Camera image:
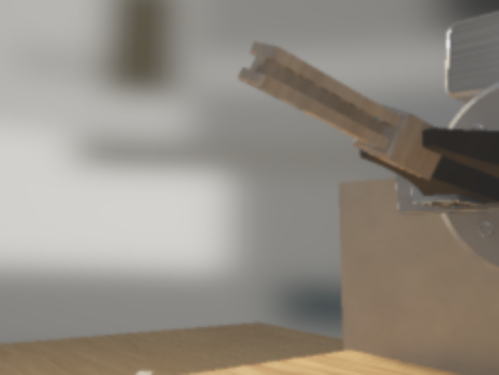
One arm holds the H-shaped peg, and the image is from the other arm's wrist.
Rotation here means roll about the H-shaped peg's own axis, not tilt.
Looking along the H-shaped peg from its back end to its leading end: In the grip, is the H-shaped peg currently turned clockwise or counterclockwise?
Counterclockwise
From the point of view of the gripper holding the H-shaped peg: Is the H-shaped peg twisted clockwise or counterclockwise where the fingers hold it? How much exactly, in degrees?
Counterclockwise, 25.9 degrees
